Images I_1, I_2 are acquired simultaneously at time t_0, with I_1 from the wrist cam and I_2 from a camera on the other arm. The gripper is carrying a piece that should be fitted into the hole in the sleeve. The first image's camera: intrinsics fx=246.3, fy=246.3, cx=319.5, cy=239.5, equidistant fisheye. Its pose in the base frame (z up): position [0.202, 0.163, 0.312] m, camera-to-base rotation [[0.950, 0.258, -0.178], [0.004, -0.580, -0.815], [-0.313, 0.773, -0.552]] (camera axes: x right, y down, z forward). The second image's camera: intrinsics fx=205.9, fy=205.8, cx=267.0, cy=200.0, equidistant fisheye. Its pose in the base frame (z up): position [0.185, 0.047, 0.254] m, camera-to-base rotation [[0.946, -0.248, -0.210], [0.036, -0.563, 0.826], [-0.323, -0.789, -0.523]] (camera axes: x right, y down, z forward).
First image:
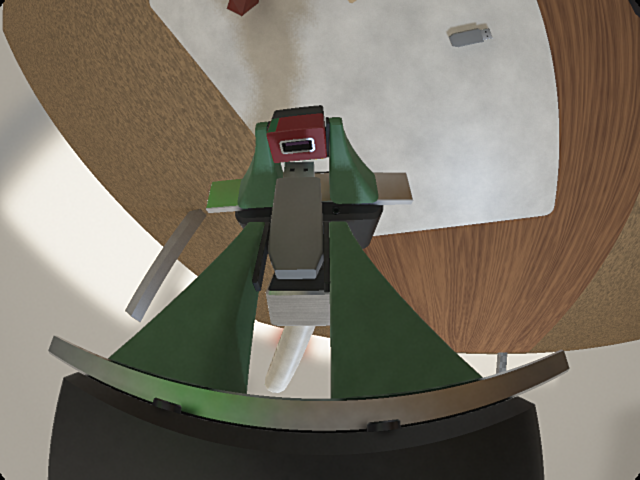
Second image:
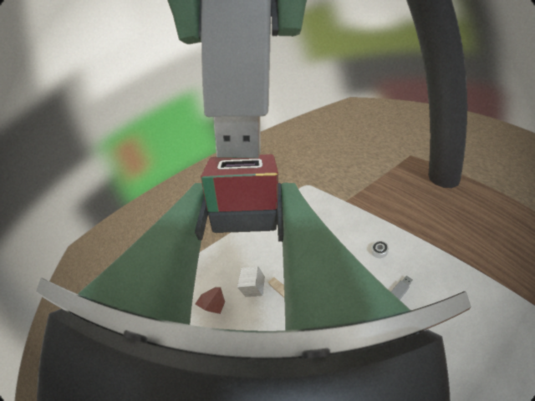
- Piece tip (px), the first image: [299, 165]
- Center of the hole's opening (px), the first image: [297, 146]
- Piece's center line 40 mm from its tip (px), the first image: [296, 246]
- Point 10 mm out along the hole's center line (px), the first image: [295, 160]
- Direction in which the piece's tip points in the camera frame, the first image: [-0.03, -0.81, 0.58]
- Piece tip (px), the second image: [238, 155]
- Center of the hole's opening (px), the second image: [240, 163]
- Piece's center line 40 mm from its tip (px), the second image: [237, 12]
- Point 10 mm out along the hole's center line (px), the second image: [238, 134]
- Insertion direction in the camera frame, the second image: [0.01, 0.83, 0.56]
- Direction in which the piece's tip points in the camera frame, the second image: [-0.02, 0.83, 0.56]
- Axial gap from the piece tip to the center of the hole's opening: 6 mm
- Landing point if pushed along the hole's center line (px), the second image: [240, 172]
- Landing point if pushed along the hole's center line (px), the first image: [300, 158]

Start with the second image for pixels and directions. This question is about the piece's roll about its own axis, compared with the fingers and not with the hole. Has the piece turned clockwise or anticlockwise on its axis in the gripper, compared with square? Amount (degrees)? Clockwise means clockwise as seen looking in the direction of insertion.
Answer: Clockwise, 2°

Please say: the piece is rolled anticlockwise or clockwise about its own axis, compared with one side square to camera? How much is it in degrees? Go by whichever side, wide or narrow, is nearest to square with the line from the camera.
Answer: Clockwise, 11°

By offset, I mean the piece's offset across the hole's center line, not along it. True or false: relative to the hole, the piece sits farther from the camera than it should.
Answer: False

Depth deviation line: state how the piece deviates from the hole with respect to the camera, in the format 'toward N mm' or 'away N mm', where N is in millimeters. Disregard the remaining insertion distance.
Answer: toward 6 mm

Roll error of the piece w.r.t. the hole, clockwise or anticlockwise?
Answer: Clockwise

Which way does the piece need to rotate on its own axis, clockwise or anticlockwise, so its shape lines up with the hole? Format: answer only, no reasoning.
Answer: Anticlockwise

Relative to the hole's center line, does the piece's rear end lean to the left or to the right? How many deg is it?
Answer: Right, 1°

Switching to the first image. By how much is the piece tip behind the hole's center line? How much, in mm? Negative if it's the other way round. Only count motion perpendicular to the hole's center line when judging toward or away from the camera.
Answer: 6
